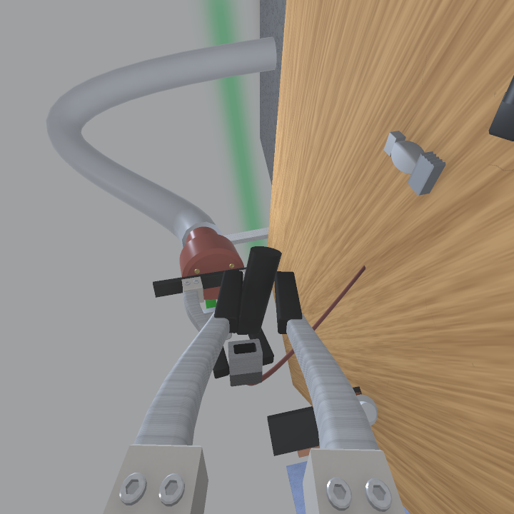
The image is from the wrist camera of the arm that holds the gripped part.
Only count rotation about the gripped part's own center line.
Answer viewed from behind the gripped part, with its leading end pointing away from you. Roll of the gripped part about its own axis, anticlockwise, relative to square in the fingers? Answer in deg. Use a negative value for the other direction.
18
